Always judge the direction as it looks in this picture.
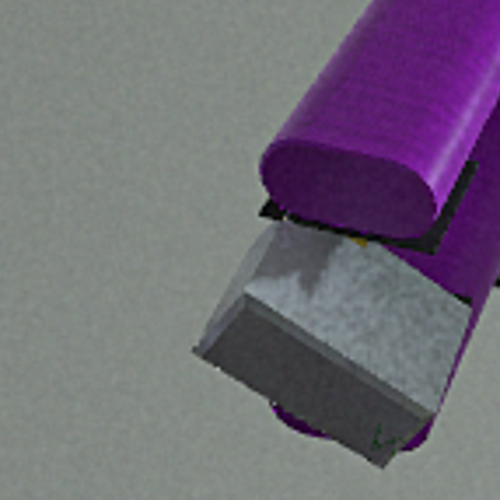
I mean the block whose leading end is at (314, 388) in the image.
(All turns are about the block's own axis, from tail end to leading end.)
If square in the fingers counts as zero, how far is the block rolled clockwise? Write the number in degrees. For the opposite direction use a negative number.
31.3
